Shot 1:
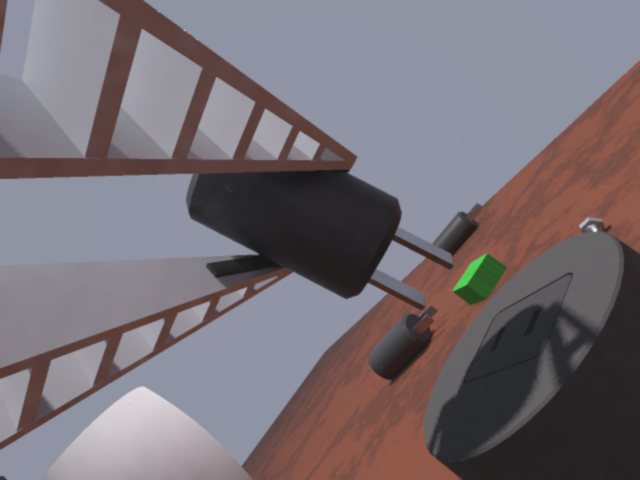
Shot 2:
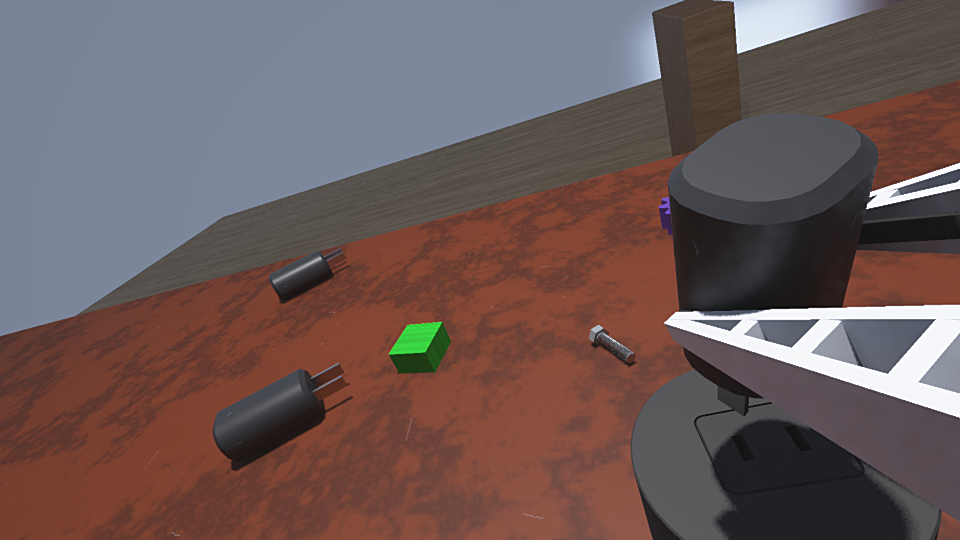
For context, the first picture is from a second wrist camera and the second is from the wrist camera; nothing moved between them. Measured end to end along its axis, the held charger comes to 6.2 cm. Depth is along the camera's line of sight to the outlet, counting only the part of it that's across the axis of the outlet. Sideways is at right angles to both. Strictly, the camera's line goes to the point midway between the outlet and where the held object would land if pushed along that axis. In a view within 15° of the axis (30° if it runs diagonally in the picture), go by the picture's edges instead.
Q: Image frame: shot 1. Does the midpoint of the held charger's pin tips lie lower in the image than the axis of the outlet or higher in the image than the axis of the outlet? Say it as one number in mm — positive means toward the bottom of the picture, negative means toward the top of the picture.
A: 1.8
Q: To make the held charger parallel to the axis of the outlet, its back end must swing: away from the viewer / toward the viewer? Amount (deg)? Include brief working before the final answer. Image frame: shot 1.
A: If it were straight, the held charger would be seen about 81° from end-on
It's seen about 75° from end-on
Its back end leans 81 - 75 = 6° toward the viewer, so its leading end points away from the viewer
Final answer: 6 degrees away
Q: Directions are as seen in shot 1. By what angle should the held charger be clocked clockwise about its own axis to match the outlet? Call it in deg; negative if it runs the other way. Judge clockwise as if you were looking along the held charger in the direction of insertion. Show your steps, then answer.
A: Across its leading end, its midline runs from (422,304) to (453,259)
Matched to the outlet, that would run from (424,293) to (452,270)
So it's rolled about 34° anticlockwise
Final answer: 34
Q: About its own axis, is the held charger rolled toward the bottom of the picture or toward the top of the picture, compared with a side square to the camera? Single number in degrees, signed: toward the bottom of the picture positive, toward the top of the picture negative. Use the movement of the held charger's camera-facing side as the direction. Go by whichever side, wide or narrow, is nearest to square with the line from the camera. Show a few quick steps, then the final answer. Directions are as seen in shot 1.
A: Across its leading end, its midline runs from (422,304) to (453,259)
Square to the camera, that would run from (424,308) to (451,257)
So it's rolled about 22° toward the bottom of the picture
Final answer: 22
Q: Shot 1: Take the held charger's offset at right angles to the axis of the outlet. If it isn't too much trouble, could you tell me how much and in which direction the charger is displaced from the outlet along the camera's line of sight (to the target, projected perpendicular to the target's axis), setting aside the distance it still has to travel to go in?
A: 3.0 mm away from the camera
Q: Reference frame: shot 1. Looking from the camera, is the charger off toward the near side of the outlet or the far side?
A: Far side
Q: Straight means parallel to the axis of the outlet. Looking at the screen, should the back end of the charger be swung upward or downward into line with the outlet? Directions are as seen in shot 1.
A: upward
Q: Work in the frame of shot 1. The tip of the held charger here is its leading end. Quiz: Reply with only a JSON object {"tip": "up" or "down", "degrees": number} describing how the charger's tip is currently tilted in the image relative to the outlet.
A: {"tip": "up", "degrees": 9}
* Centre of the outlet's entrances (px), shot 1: (514,330)
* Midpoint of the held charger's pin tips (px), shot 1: (437,283)
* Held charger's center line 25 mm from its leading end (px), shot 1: (346,235)
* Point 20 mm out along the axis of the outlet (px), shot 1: (442,277)
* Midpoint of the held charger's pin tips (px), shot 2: (749,388)
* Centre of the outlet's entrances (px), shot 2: (770,442)
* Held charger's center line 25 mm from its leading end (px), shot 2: (754,318)
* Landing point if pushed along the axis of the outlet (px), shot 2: (754,444)
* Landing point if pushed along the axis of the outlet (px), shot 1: (506,333)
